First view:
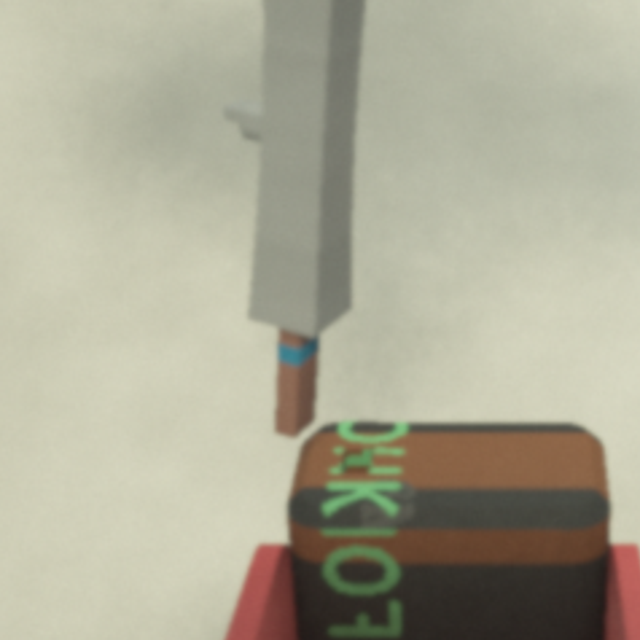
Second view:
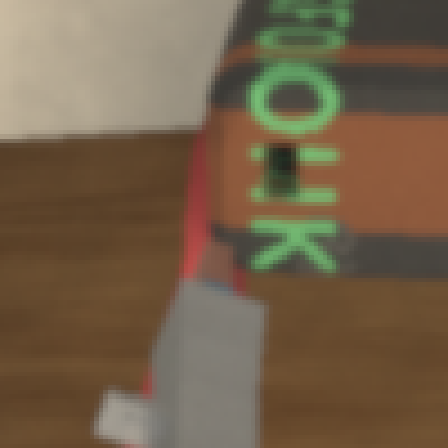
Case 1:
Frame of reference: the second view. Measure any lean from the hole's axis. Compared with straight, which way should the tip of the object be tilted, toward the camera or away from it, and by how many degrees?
Toward the camera, 2°
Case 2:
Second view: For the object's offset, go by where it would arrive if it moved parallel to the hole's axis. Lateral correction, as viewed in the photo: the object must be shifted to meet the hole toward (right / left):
Right
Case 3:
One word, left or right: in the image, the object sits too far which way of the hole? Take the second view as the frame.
left
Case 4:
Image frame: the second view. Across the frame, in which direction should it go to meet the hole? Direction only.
right
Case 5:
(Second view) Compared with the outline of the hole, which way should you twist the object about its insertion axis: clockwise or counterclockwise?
Twist it counterclockwise.
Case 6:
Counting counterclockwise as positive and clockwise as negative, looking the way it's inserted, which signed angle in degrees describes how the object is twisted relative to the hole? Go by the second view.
-21°
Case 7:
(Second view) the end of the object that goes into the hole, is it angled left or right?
left
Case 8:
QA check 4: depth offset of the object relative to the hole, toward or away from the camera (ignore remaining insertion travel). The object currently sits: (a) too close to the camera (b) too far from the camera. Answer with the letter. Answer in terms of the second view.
b
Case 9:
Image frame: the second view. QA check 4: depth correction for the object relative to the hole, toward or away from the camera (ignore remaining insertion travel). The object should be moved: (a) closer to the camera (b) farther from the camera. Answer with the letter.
a
